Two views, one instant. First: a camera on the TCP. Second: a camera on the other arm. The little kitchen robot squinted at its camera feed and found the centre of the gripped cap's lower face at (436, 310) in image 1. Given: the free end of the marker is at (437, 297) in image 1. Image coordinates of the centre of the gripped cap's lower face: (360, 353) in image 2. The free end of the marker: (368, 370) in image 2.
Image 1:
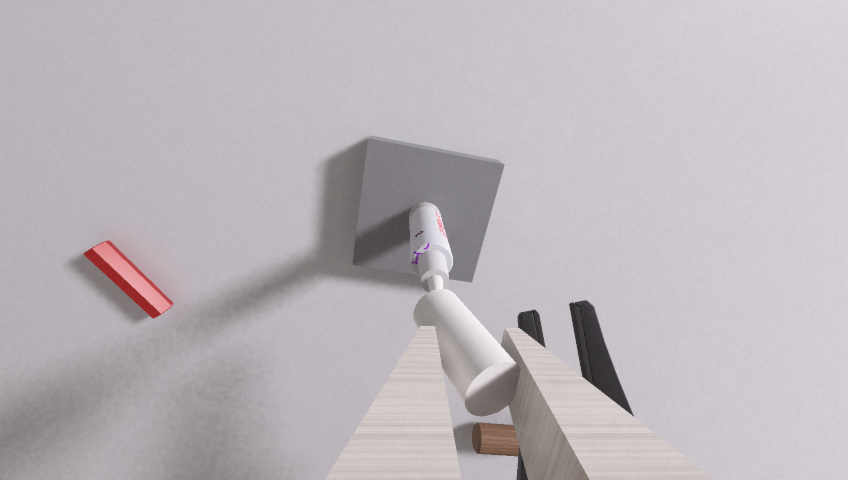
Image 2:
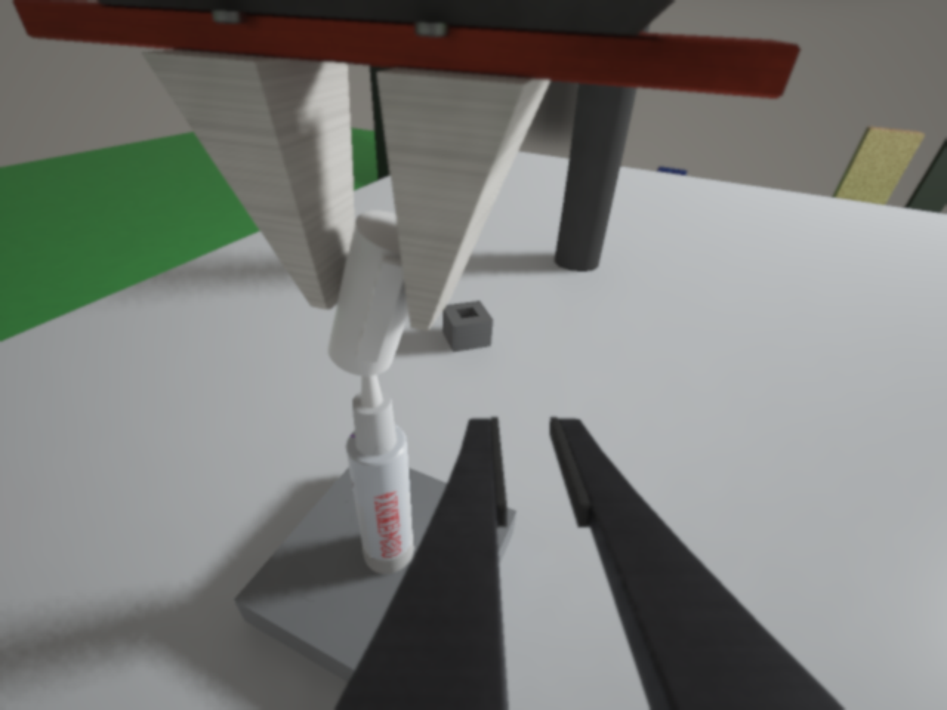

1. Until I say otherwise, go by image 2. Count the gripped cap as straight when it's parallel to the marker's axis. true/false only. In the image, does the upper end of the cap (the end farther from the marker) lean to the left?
false

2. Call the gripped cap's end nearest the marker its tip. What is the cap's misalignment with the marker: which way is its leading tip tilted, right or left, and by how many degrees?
Left, 16.3 degrees

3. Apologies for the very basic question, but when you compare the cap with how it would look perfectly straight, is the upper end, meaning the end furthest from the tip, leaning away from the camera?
No

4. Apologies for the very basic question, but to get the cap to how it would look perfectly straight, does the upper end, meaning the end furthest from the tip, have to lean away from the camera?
Yes

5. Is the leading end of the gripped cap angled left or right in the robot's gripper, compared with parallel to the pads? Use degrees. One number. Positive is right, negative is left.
-18.7

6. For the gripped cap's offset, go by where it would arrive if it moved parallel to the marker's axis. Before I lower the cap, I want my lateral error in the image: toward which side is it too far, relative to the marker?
The left.

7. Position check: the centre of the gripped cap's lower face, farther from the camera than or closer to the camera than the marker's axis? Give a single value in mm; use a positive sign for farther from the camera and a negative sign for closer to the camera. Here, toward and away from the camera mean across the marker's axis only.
-0.5

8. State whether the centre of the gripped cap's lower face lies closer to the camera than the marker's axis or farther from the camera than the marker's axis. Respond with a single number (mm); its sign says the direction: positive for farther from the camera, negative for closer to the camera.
-0.5

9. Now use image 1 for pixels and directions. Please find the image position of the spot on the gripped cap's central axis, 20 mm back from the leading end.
(463, 347)

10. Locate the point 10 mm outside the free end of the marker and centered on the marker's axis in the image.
(440, 313)

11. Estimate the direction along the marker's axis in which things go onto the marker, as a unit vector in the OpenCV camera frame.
[-0.05, -0.38, 0.92]

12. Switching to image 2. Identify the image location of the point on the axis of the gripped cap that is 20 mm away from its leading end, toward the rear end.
(377, 293)

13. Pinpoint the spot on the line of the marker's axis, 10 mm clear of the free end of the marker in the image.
(364, 340)

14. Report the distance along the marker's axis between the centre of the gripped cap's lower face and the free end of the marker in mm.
6.3 mm

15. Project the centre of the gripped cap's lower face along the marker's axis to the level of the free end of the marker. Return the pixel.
(362, 372)

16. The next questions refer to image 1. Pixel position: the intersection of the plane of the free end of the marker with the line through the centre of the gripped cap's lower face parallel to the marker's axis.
(434, 300)

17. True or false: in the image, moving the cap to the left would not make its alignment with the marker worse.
False

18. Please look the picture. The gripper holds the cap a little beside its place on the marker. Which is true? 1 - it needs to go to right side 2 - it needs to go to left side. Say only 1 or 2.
1
